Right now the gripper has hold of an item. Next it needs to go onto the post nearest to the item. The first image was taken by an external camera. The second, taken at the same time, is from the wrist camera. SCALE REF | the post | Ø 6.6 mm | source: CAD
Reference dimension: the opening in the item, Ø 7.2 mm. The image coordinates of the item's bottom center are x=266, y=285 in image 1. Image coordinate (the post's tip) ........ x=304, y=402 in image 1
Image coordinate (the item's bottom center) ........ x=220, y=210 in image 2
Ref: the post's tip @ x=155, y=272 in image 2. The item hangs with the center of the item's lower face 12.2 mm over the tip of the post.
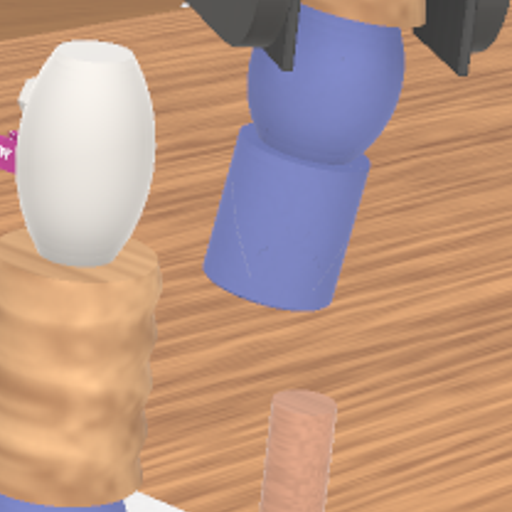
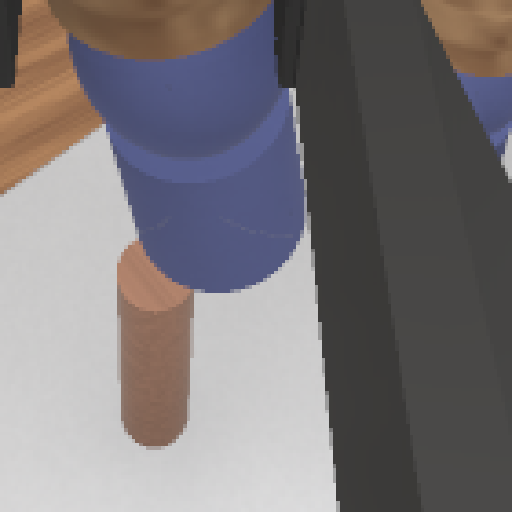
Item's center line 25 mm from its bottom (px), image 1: x=331, y=52
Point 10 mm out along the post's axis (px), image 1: x=315, y=310
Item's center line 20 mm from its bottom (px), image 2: x=185, y=53
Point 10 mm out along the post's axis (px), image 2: x=156, y=209
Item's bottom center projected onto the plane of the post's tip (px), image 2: x=215, y=287
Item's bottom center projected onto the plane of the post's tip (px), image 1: x=253, y=397

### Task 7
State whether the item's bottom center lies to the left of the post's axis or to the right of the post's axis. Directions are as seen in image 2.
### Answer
Right

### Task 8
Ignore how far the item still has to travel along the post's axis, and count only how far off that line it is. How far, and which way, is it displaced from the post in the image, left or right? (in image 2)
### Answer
5 mm right

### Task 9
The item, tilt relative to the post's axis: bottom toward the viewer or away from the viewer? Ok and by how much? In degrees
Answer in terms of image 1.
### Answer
Toward, 2°

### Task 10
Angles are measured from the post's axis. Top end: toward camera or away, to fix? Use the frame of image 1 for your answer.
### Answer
toward
